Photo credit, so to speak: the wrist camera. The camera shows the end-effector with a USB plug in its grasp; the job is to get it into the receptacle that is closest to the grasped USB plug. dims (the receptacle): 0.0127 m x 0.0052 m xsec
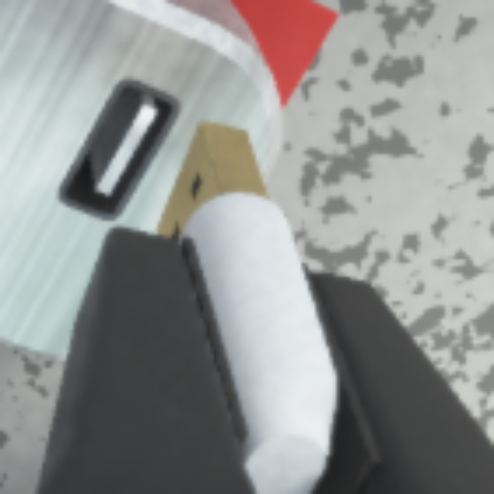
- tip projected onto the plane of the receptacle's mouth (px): [187, 137]
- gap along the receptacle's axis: 8.1 mm
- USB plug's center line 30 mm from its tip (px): [258, 408]
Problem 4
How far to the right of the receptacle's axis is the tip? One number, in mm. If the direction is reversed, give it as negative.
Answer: 6.4
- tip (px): [200, 180]
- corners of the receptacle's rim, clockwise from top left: [125, 83], [175, 105], [111, 216], [62, 196]
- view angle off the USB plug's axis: 35 degrees
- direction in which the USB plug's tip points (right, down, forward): [0.00, -0.61, 0.80]
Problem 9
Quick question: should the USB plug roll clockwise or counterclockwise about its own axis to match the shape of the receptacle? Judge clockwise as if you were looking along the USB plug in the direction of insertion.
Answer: clockwise
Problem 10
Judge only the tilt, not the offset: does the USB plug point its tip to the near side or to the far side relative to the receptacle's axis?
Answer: near side
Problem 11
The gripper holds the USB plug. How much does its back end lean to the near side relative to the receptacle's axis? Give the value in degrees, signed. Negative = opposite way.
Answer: -4
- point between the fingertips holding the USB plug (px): [223, 301]
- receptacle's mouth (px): [118, 151]
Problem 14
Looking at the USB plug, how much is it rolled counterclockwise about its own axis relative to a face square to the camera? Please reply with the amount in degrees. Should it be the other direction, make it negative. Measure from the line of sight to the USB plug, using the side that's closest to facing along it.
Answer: -32
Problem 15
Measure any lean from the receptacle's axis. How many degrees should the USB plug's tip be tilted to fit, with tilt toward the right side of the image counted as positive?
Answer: -2°
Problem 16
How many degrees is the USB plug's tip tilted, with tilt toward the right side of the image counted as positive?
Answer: 2°
